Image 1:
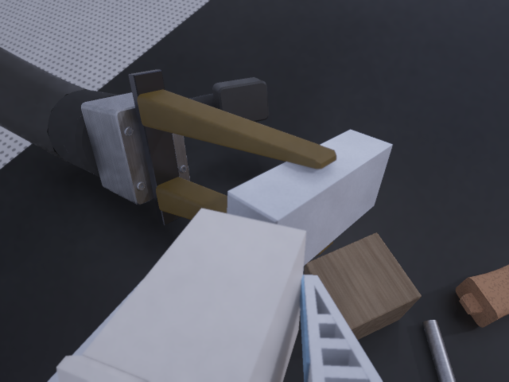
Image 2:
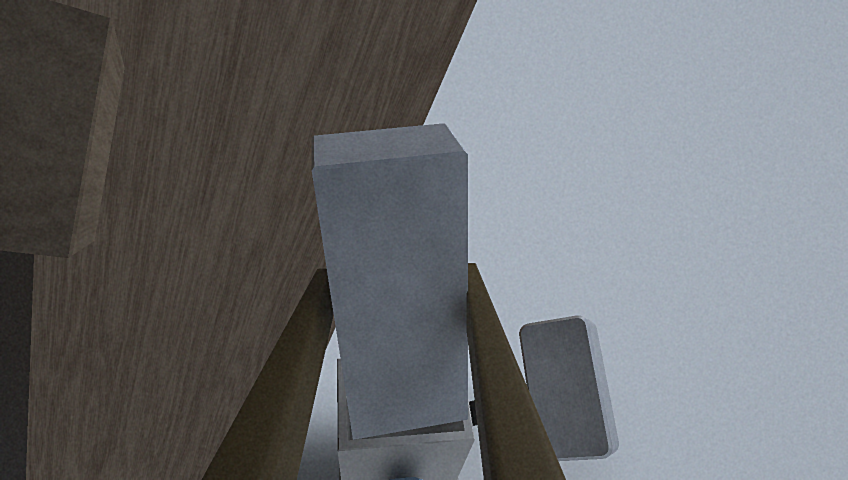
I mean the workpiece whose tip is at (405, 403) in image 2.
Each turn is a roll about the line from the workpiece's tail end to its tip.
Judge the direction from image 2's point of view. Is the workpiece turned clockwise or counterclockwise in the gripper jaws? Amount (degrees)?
Counterclockwise, 10.1°

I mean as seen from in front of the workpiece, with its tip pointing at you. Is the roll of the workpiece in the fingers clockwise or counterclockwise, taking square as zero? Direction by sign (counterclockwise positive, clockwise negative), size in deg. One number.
-10.1
